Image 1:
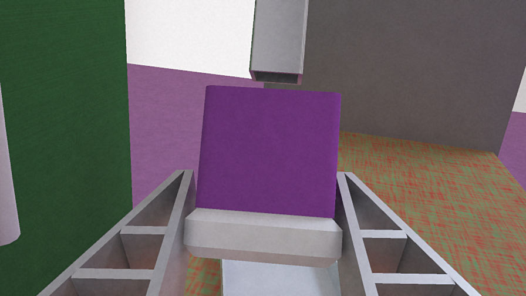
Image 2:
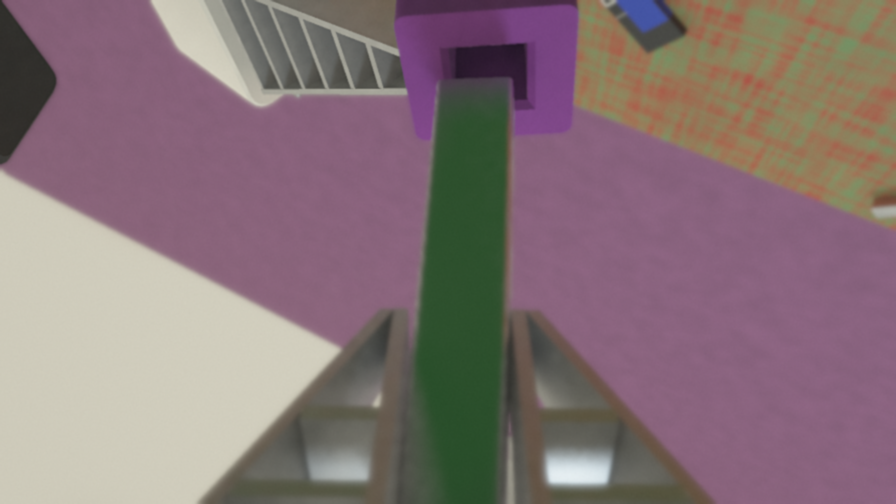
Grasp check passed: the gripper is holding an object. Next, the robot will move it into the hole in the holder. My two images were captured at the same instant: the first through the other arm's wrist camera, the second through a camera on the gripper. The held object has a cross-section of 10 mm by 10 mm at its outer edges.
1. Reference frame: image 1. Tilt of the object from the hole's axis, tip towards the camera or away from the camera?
Away
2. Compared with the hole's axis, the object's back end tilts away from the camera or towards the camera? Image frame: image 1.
Towards
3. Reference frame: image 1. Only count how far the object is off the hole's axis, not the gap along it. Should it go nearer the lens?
No
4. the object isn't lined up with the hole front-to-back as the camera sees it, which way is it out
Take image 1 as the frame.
forward, toward the camera
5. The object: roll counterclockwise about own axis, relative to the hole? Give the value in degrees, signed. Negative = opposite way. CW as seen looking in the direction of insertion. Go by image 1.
0
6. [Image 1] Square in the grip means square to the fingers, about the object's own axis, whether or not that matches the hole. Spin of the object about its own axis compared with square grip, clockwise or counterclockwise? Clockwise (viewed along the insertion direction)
Counterclockwise
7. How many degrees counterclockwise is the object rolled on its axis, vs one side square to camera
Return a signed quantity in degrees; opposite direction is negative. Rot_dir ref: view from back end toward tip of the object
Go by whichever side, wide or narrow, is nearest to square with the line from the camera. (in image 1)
-3
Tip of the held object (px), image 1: (276, 77)
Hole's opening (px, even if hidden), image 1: (274, 103)
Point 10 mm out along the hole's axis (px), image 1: (278, 54)
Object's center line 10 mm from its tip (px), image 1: (280, 27)
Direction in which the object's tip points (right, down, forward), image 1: [-0.09, 0.99, -0.05]
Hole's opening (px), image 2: (489, 79)
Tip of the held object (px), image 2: (477, 105)
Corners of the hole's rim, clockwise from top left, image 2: (447, 53), (527, 47), (528, 104), (455, 109)
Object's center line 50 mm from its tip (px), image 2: (456, 477)
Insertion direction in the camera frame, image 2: [0.02, -0.84, 0.54]
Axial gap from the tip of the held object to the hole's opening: 4.7 mm
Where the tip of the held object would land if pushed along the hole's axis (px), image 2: (476, 80)
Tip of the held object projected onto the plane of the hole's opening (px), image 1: (274, 101)
